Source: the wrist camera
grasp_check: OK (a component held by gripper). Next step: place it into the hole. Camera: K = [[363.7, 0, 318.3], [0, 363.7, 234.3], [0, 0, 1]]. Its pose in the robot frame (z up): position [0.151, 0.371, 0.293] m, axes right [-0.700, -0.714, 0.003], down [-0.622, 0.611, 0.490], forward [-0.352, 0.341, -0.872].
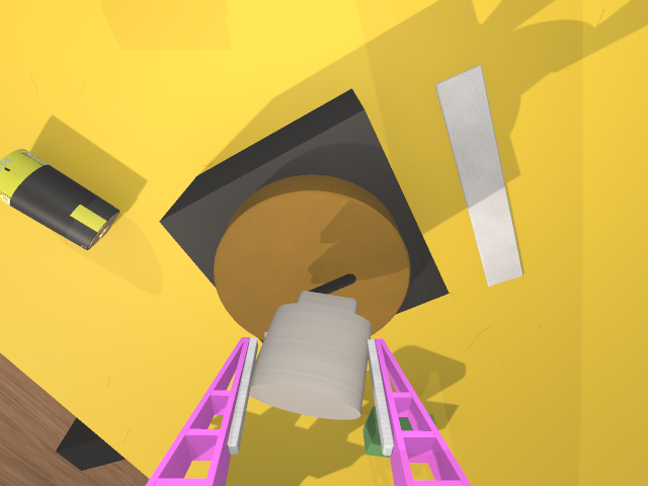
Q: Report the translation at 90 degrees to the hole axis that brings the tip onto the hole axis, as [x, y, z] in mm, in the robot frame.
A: [-0.2, 0.4, 0.0]
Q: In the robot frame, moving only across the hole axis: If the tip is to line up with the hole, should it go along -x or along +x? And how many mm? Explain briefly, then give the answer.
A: Move right ≈ -0.2 mm, along [-0.67, -0.75, 0.00]
Move to the far side ≈ 0.4 mm, along [-0.75, 0.67, 0.00]
x: -0.2 × -0.67 + 0.4 × -0.75 = -0.2 mm
So: 0.2 mm -x
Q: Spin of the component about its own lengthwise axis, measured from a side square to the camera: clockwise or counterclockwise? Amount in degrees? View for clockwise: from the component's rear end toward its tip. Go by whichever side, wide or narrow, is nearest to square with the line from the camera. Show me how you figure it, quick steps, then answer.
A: Across its tip, its midline runs from (302, 293) to (356, 302)
Square to the camera, that would run from (302, 290) to (355, 305)
So it's rolled about 9° counterclockwise
So: 9° counterclockwise
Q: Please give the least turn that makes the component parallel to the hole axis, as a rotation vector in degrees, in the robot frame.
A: [13, -4, 0]
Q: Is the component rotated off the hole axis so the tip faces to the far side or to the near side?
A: near side
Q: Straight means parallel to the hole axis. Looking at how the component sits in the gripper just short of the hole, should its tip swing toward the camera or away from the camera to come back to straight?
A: Its tip should swing 6° away from the camera.
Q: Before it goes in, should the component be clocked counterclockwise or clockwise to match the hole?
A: counterclockwise
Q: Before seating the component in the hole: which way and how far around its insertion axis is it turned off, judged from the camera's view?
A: clockwise 30°
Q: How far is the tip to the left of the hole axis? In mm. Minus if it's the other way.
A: -0.2
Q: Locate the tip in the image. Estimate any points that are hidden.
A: (328, 297)
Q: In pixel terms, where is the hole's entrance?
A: (328, 288)
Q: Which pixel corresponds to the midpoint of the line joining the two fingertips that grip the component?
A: (312, 342)
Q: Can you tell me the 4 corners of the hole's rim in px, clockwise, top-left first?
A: (298, 295), (352, 271), (357, 281), (305, 303)
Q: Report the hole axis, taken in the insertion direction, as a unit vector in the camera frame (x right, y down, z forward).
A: [0.00, -0.49, 0.87]
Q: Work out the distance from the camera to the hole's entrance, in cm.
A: 14.2 cm
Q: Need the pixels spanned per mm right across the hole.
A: 2.6
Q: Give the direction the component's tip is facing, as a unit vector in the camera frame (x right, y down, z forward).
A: [0.21, -0.57, 0.79]
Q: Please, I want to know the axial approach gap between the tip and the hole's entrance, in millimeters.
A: 6.3
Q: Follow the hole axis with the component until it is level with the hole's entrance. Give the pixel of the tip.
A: (328, 287)
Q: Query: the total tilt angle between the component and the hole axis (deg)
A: 14
